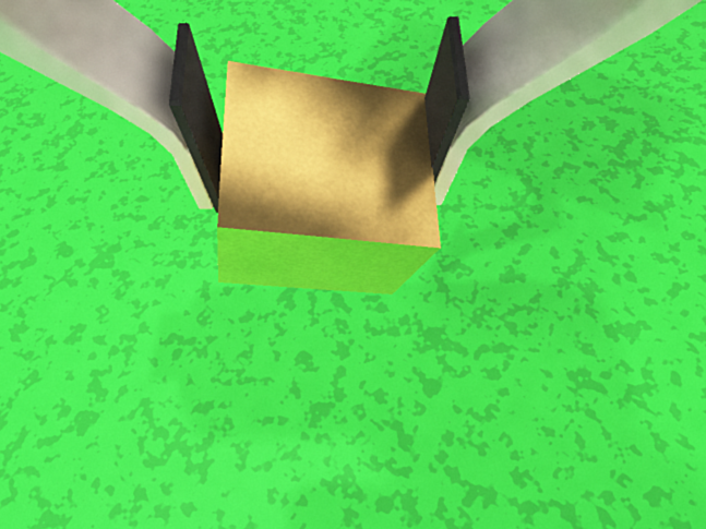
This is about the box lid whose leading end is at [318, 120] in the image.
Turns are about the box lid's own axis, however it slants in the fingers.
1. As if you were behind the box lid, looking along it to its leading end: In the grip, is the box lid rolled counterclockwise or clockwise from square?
clockwise
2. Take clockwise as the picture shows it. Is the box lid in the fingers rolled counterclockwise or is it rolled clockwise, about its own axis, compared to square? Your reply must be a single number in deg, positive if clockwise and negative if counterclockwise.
12
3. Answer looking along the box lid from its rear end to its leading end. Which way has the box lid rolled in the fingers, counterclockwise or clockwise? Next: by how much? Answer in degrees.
clockwise, 12°
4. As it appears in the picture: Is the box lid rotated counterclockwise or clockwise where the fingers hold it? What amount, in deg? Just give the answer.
clockwise, 12°
